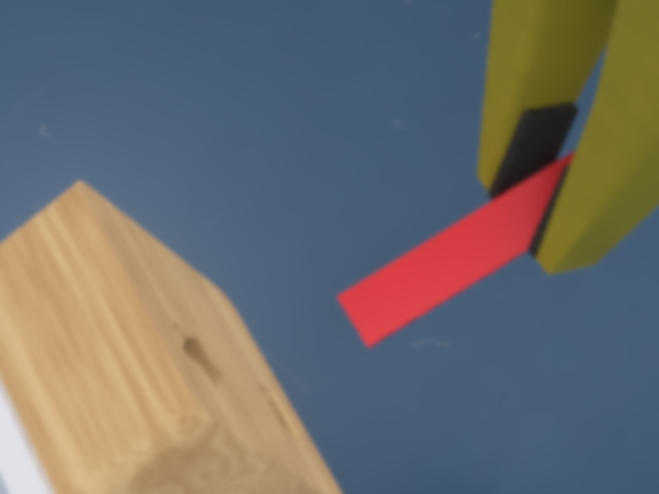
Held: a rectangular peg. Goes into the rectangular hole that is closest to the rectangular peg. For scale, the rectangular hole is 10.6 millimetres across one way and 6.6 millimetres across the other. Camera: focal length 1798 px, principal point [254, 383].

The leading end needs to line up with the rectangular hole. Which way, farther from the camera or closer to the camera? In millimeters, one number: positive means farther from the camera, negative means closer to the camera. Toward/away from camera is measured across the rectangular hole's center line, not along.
+2.2

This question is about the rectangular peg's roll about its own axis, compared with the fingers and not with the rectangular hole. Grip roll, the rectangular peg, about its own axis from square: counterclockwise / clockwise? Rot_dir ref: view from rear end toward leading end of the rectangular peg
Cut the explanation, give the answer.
counterclockwise

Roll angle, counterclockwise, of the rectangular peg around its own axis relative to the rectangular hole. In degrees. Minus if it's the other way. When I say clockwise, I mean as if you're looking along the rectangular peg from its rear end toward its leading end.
+28

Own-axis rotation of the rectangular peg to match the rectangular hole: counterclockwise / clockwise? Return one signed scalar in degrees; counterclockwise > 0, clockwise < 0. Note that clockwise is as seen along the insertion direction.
-28

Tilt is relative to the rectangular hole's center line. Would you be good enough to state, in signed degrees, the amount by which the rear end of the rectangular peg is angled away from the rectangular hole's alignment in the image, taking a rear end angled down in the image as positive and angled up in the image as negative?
+5°

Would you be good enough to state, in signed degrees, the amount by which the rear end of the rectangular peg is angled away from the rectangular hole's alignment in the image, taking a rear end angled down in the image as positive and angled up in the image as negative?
+5°

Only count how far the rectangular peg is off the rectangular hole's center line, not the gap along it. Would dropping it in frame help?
Yes

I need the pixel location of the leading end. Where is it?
[352, 322]

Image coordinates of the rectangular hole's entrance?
[279, 412]

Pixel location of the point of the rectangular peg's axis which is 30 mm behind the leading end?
[514, 223]

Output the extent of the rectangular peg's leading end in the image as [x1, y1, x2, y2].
[337, 296, 368, 348]

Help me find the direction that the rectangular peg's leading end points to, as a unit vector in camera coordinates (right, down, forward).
[-0.85, 0.52, 0.06]

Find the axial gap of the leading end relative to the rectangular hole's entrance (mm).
18.8 mm

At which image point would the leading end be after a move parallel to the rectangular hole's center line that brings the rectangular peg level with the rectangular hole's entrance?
[260, 391]

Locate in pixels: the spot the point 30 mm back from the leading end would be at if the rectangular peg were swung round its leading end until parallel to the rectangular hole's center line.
[505, 208]
